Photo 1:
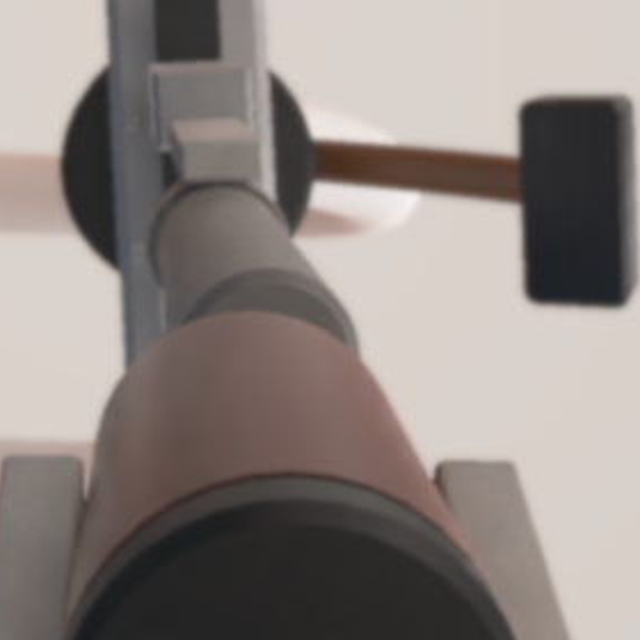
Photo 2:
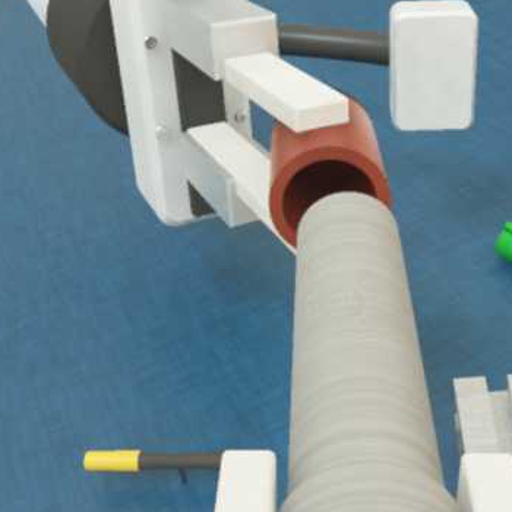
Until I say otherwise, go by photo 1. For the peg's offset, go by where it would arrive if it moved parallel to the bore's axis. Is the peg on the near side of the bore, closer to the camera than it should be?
Yes
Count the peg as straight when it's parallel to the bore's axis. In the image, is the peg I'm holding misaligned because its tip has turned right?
Yes
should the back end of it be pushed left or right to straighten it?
right
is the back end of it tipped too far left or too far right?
left
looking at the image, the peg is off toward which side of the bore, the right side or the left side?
the right side
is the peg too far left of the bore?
no
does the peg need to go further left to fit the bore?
yes
